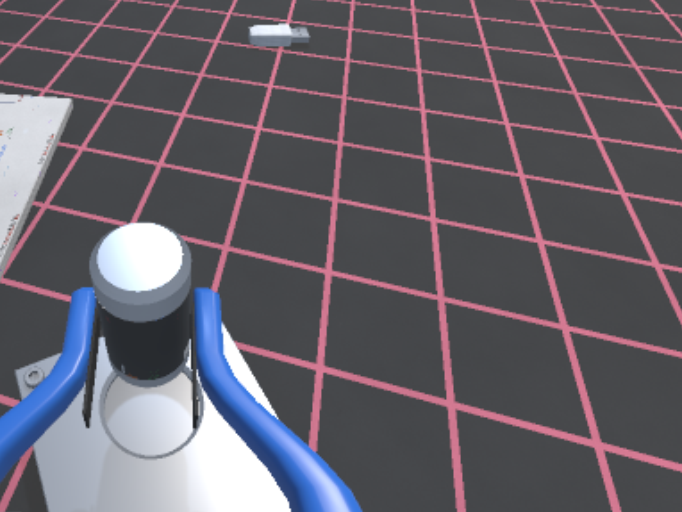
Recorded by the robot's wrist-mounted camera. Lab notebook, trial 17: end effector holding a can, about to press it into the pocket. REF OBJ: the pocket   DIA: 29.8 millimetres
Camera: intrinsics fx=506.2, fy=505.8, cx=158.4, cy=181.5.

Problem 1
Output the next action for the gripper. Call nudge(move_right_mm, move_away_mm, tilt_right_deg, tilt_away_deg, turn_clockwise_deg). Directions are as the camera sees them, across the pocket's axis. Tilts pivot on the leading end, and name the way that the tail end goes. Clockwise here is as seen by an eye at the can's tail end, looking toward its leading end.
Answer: nudge(0.0, -5.0, 1, 0, 0)

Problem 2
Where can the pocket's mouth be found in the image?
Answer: (151, 402)

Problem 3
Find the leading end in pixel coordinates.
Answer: (149, 350)

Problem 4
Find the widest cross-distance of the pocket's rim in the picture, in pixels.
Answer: 98 px

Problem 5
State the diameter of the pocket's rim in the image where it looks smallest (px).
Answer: 95 px

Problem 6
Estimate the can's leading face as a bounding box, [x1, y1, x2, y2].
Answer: [115, 320, 182, 383]

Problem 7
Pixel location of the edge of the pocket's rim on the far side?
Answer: (149, 356)

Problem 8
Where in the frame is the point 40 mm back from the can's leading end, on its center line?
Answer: (140, 266)

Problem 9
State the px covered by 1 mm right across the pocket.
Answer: 3.2

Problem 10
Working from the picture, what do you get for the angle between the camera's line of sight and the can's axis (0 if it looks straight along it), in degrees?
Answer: 28°

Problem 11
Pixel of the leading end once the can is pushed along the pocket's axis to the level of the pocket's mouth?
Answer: (150, 386)
